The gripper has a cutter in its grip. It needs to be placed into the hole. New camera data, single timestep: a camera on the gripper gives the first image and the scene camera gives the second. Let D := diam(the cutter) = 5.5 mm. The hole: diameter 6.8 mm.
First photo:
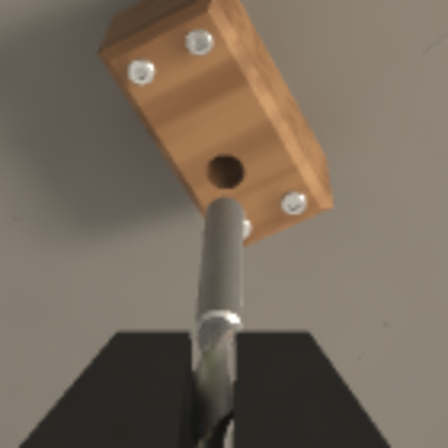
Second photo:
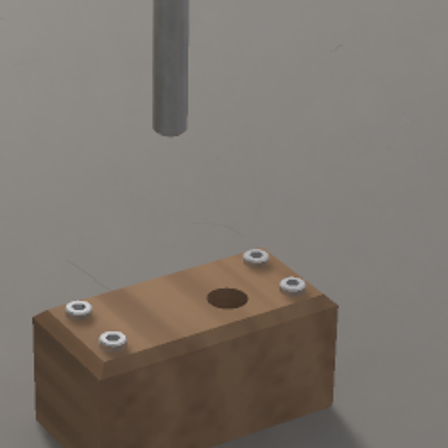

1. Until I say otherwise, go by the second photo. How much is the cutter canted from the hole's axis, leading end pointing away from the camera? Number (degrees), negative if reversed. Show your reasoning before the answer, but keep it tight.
If it were straight, the cutter would be seen about 64° from end-on
It's seen about 64° from end-on
Its tail end leans 64 - 64 = 0°
Answer: 0

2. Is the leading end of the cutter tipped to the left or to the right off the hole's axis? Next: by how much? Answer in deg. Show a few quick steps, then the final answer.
Leading end at (169, 130)
20 mm back along its center line: (170, 10)
If it were straight, that would be at (170, 10)
The difference has a component of 0.0 px to the left
At about 6.65 px/mm, that's 0.0 / 6.65 = 0.0 mm
Its tail end leans asin(0.0 / 20) = 0° that way
Answer: 0 degrees

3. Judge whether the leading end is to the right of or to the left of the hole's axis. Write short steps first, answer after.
Leading end at (169, 130), hole at (227, 298)
Gap along the axis ≈ 30.0 mm
Pushed straight in, it lands at (168, 296)
Its miss has a component of 58.8 px to the left
Scale that way ≈ 6.13 px/mm
Offset = 58.8 / 6.13 = 9.6 mm
Answer: Left

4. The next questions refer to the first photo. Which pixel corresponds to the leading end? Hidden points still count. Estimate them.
(225, 212)

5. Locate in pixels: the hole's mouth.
(225, 172)

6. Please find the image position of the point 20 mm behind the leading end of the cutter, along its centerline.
(220, 295)

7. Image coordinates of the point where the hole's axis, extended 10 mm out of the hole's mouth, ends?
(223, 200)

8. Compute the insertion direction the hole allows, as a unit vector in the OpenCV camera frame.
[0.00, -0.46, 0.89]

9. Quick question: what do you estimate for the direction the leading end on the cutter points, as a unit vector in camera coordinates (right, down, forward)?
[0.00, -0.46, 0.89]

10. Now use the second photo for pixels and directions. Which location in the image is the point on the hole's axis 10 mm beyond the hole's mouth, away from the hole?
(228, 244)

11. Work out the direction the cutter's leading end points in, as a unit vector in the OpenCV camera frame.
[-0.04, 0.85, 0.52]

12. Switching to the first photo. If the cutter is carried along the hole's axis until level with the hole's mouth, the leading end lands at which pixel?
(230, 122)
